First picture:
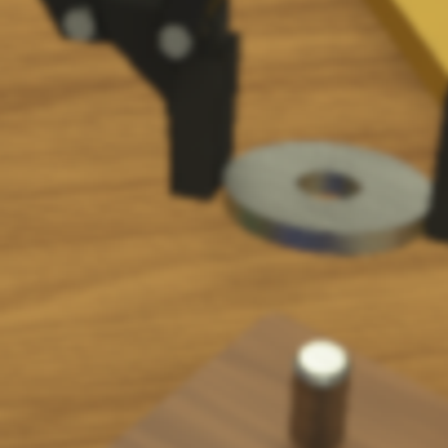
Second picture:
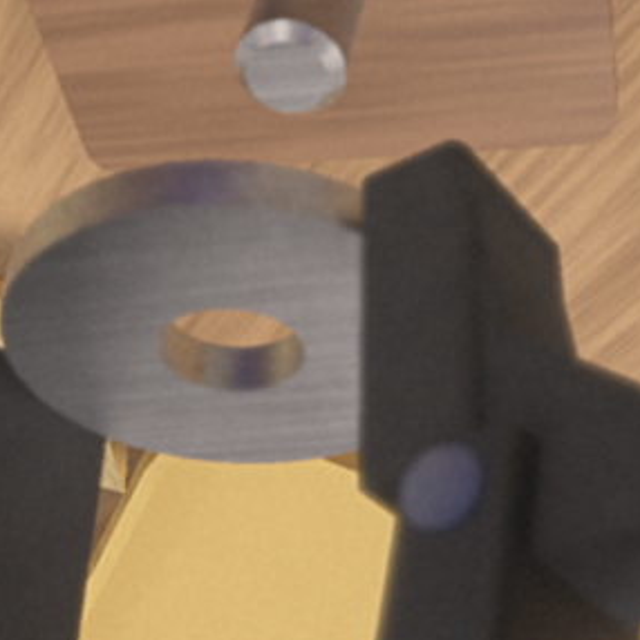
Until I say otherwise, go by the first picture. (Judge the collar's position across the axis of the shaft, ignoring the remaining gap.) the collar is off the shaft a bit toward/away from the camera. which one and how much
away, 1 mm
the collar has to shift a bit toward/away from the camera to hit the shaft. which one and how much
toward, 1 mm
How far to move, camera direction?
1 mm toward the camera.
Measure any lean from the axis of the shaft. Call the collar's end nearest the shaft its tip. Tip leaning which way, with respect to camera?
Toward the camera.
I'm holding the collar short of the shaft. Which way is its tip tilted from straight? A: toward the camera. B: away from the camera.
A
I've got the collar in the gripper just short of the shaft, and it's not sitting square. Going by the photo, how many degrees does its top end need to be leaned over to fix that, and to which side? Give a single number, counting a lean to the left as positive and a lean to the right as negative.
2°
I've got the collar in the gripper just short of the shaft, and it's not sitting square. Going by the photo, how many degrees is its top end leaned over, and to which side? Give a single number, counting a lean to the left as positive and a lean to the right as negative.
-2°
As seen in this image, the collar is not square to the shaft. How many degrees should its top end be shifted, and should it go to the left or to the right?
2 degrees, to the left
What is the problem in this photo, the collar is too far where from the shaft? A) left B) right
A
